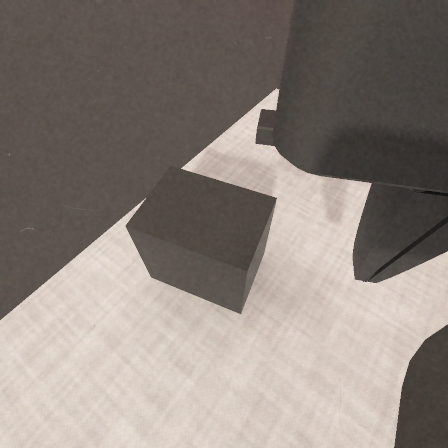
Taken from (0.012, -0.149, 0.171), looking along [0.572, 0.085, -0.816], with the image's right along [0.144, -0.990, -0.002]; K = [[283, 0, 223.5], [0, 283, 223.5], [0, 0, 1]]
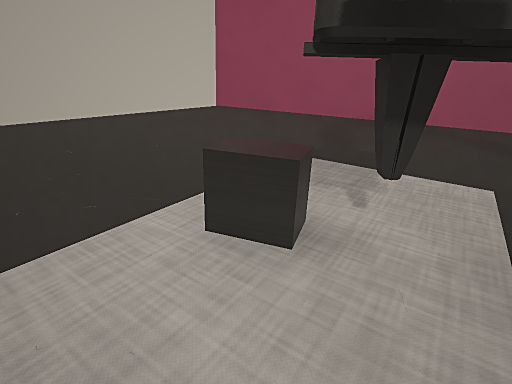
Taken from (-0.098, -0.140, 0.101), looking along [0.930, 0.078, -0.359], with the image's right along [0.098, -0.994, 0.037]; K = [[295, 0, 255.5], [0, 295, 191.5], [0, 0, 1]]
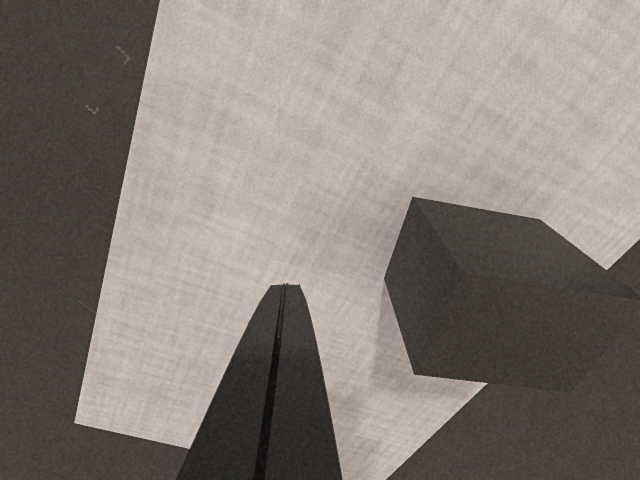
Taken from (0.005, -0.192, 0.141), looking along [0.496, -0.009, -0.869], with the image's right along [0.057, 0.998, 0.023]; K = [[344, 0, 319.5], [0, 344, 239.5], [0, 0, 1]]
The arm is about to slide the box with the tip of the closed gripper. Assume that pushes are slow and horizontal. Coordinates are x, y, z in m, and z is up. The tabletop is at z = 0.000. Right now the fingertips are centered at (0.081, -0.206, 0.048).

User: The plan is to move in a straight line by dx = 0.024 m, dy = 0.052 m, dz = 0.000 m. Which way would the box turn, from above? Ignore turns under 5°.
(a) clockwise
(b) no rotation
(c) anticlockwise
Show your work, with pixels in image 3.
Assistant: The push goes from (286, 297) to (430, 338).
In image 3, it goes mostly right.
The center of mass is at (485, 287). Projected to the push's height, it's at (507, 318).
The push's line passes below the center of mass.
Pushing right, below the center of mass, turns it counterclockwise.
Answer: c
